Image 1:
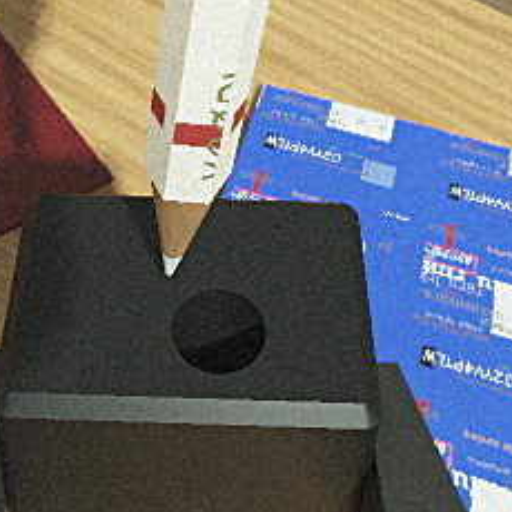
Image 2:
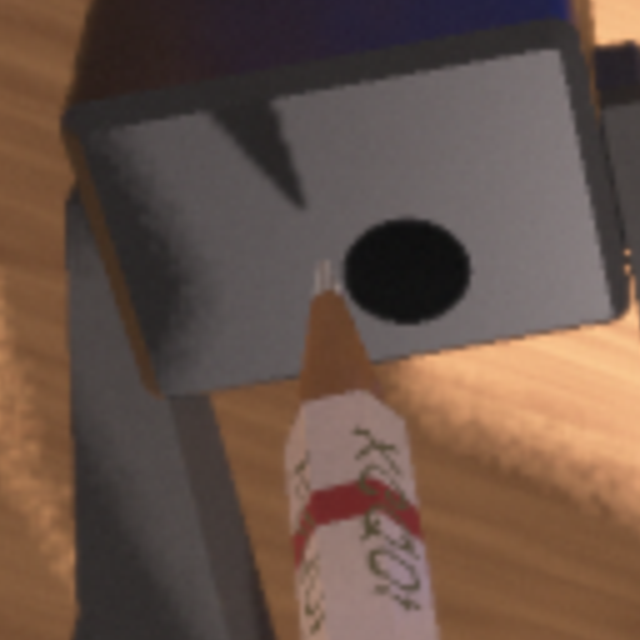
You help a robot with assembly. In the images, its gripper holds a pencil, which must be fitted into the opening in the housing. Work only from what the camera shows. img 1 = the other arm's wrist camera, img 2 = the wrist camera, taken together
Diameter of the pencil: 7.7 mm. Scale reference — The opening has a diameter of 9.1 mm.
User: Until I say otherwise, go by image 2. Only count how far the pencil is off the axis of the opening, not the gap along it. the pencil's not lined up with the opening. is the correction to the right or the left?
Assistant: to the right
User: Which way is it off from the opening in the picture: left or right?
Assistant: Left
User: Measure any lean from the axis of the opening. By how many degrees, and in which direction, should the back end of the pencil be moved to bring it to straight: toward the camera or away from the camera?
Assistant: 4°, toward the camera
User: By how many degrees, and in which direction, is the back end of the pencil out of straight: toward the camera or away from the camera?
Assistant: 4°, away from the camera
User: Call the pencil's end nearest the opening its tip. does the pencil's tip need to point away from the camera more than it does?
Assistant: yes
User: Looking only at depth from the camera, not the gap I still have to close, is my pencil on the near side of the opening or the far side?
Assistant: It's on the near side.
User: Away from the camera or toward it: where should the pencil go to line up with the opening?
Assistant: Away from it
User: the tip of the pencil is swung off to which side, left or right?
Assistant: left
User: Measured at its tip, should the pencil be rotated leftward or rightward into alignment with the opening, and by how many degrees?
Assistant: Rightward, 6°
